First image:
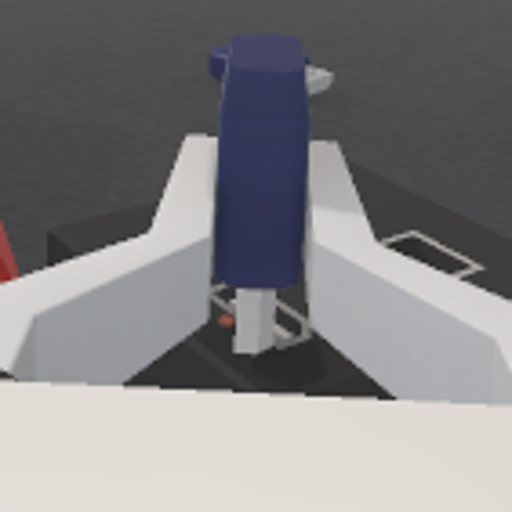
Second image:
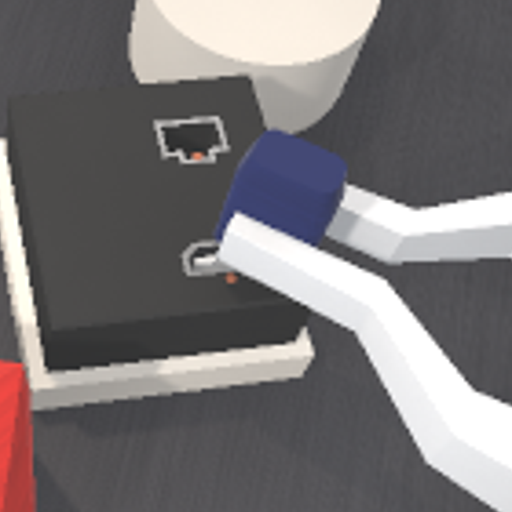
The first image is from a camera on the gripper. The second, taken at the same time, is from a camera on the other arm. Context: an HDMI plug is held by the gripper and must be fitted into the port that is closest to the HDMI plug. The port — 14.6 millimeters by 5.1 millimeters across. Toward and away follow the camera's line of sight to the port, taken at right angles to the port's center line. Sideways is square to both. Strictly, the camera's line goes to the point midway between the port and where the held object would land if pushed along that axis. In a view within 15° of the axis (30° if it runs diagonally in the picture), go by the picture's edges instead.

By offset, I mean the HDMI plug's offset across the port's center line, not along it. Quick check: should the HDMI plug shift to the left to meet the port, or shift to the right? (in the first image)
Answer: It should shift to the right.
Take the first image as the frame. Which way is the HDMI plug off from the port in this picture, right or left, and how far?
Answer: Left, 1 mm
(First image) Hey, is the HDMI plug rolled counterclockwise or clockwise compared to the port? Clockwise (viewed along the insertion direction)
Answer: Clockwise
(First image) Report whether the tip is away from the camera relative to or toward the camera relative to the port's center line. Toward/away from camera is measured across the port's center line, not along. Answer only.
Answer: Toward
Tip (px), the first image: [254, 324]
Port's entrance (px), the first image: [261, 311]
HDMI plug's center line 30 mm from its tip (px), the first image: [265, 88]
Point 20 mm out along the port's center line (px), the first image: [268, 162]
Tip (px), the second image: [252, 268]
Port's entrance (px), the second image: [224, 255]
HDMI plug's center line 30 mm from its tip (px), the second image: [292, 176]
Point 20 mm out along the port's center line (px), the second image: [246, 197]
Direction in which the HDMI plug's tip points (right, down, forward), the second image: [-0.05, 0.44, 0.90]
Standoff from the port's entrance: 2 mm
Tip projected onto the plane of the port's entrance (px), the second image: [250, 272]
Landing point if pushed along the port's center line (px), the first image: [253, 336]
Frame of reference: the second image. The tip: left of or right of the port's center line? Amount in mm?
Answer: Right, 6 mm
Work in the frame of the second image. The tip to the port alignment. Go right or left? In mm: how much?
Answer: Left, 6 mm
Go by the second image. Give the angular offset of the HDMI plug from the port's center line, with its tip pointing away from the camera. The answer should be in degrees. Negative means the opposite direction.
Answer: 0.0
